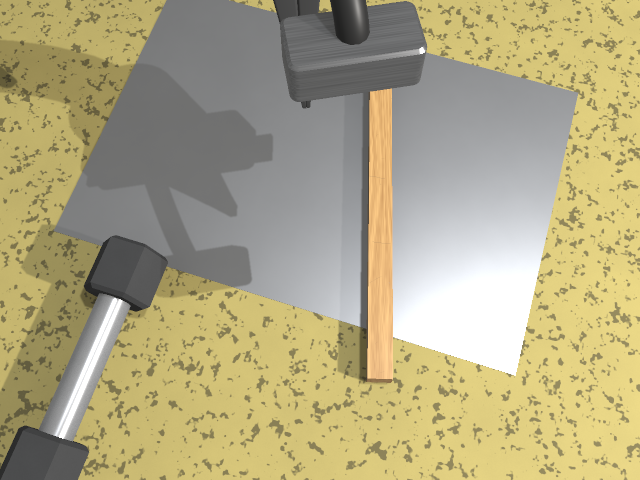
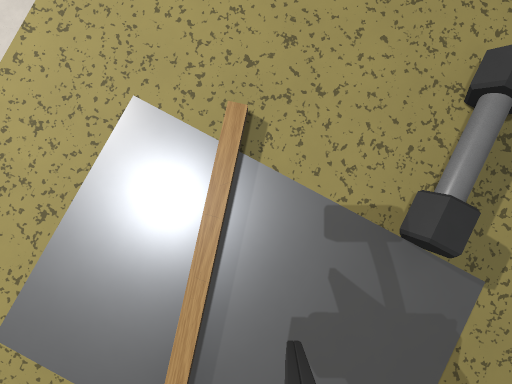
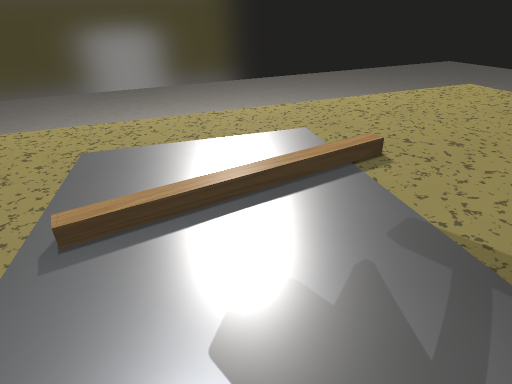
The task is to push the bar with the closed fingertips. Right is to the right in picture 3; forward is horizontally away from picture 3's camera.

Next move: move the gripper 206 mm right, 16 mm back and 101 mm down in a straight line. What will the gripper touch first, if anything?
Nothing
